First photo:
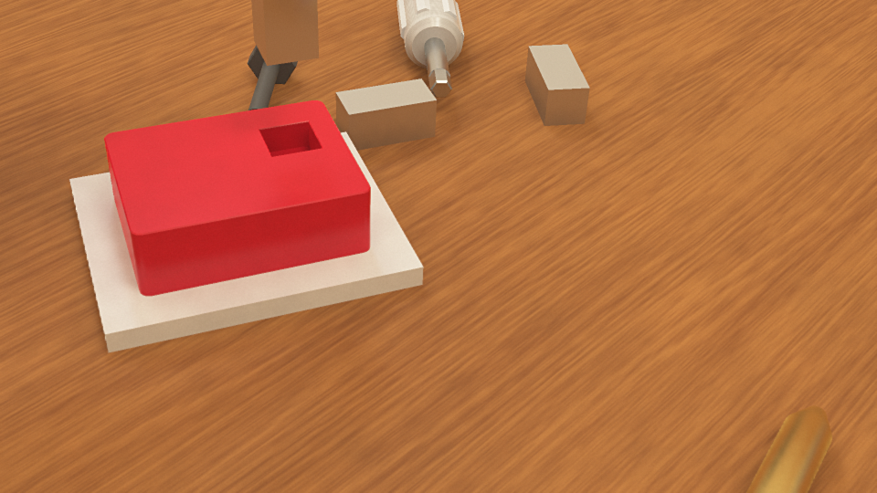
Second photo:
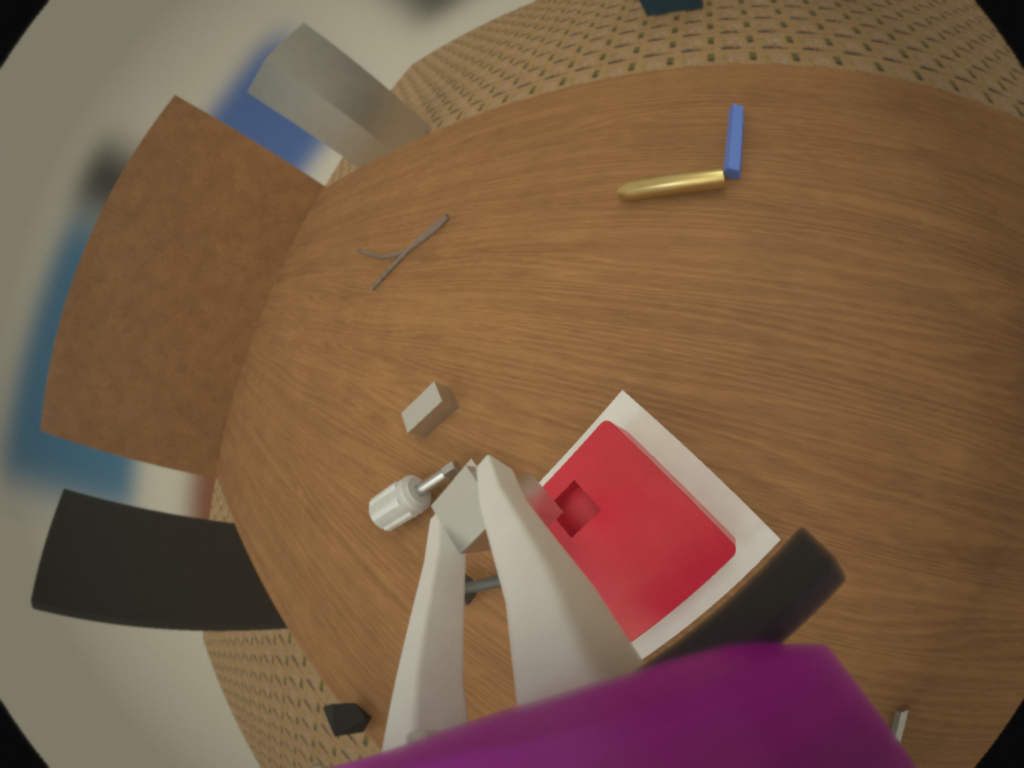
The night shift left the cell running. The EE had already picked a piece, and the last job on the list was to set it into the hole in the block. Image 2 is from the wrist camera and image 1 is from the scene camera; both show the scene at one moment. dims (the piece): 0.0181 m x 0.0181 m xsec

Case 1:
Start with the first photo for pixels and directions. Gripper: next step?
It's lined up and straight, so slide it straight in.
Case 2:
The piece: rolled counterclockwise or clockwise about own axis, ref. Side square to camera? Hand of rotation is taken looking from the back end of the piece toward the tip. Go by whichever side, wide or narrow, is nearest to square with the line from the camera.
counterclockwise
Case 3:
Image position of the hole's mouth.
(290, 138)
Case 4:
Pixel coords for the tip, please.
(286, 49)
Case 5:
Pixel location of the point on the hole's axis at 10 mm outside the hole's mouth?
(289, 115)
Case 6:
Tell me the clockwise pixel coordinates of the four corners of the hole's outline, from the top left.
(259, 129), (308, 121), (322, 147), (272, 156)
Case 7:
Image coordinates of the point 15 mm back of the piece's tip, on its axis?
(284, 9)
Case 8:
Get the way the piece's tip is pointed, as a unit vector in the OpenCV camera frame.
[-0.04, 0.78, 0.62]
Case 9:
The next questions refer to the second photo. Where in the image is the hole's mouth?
(572, 509)
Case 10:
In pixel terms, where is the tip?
(531, 510)
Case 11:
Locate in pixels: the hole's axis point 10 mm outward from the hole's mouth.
(563, 509)
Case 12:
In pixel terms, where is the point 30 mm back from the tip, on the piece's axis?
(480, 510)
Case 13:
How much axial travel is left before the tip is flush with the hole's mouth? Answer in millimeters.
36.8 mm
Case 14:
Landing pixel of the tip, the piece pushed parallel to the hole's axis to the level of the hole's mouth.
(573, 509)
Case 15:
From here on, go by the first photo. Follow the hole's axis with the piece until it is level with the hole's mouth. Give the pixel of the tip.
(290, 138)
